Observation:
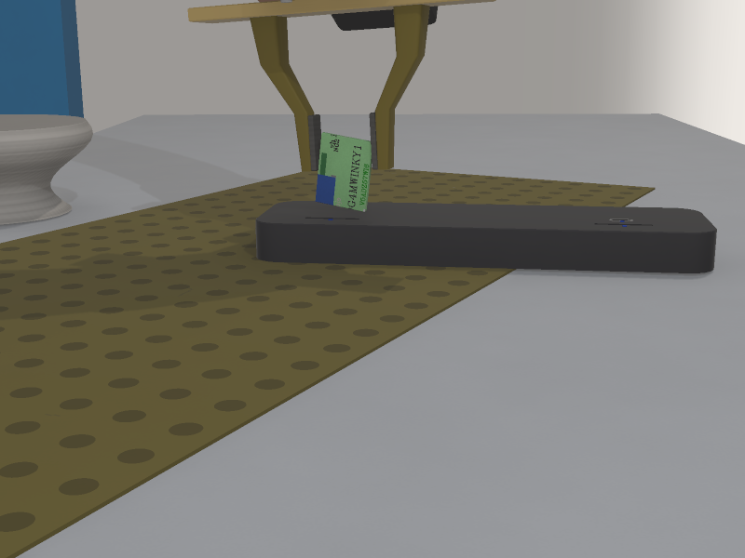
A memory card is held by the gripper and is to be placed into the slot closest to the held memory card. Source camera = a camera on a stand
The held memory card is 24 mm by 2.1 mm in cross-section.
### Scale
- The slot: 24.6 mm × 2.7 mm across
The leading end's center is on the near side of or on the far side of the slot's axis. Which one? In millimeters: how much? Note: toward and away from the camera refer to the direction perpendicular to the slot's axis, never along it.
Hard to tell from this view: somewhere between 5 mm to the near side and 6 mm to the far side. A closer look or another angle would help.
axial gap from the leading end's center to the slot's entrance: 5 mm
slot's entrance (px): [332, 218]
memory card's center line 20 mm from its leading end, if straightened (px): [340, 162]
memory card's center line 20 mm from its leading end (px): [345, 163]
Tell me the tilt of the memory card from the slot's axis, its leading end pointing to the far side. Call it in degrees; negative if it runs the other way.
8
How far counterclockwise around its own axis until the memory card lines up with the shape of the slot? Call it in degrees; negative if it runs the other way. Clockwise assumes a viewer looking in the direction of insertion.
11
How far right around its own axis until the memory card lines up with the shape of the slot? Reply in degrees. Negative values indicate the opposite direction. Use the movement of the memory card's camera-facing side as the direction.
11
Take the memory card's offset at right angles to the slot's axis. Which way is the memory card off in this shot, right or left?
It's off to the right.
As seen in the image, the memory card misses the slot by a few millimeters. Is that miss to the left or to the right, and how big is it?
To the right, 4 mm
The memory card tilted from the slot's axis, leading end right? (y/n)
no
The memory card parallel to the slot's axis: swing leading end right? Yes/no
yes
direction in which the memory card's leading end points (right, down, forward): [-0.11, 0.92, 0.37]
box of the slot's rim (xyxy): [304, 217, 359, 219]
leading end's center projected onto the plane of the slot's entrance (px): [340, 217]
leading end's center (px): [340, 206]
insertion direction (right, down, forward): [0.00, 0.97, 0.24]
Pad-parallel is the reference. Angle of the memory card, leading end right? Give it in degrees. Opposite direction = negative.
-12
